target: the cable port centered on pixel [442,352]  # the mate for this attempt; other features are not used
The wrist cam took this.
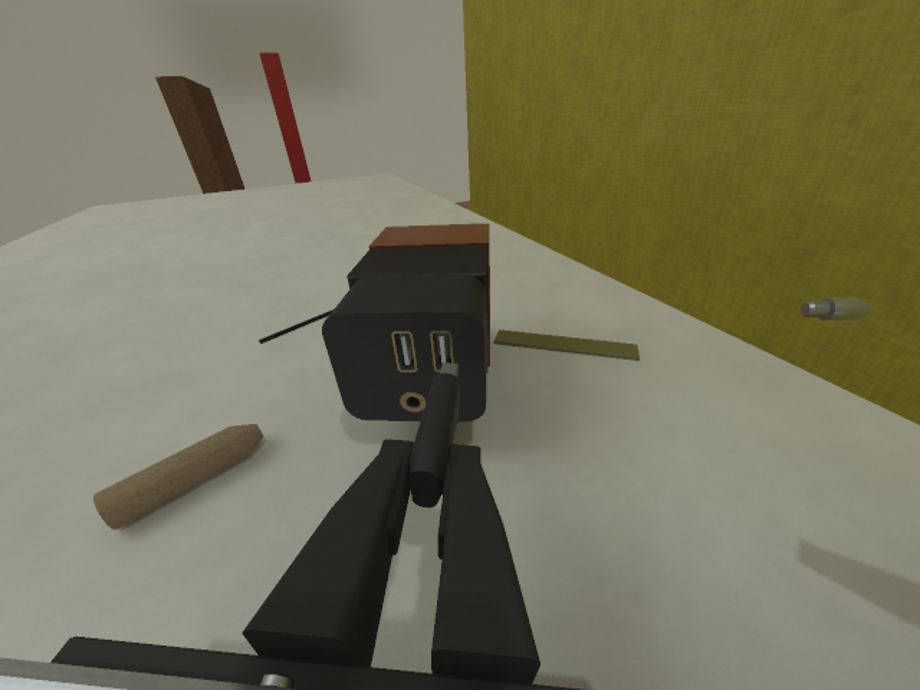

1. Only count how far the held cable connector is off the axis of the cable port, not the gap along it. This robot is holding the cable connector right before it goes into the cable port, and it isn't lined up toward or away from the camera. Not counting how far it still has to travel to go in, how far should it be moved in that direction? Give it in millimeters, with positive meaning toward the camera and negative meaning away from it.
+3 mm
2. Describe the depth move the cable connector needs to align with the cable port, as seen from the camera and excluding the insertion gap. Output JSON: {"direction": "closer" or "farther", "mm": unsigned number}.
{"direction": "closer", "mm": 3}
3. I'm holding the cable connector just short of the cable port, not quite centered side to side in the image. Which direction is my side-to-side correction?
Leftward.
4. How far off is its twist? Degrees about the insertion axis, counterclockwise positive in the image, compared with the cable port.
-5
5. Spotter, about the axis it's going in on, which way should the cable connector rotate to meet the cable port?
Counterclockwise
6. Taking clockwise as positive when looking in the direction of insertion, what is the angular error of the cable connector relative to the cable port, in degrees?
5°
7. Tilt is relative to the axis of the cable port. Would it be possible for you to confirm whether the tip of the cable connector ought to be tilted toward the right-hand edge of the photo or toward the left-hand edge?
It ought to be tilted toward the left-hand edge.
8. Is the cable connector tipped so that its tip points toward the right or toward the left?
Its tip points toward the right.
